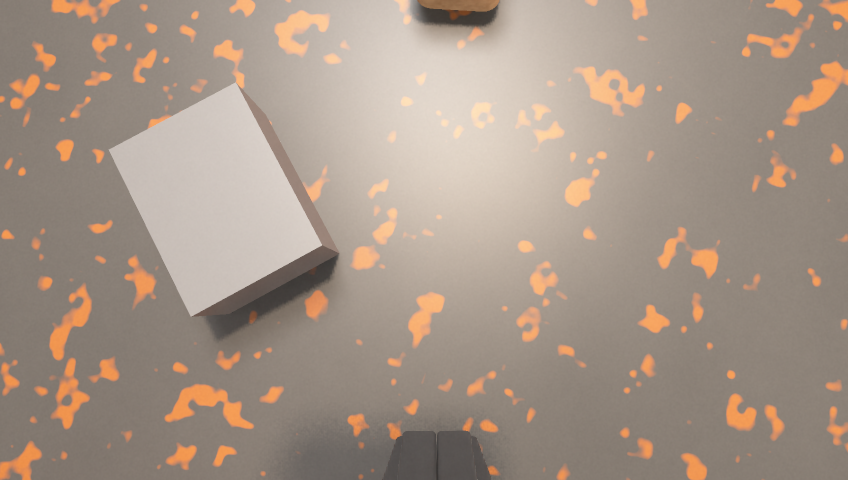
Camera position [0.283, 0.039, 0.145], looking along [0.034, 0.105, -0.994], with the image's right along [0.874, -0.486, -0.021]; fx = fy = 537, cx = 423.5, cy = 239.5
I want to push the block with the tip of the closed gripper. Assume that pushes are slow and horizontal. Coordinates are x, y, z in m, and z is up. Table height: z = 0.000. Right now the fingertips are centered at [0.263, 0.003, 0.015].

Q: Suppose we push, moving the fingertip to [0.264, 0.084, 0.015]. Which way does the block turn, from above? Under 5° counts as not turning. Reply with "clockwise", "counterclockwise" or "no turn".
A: counterclockwise
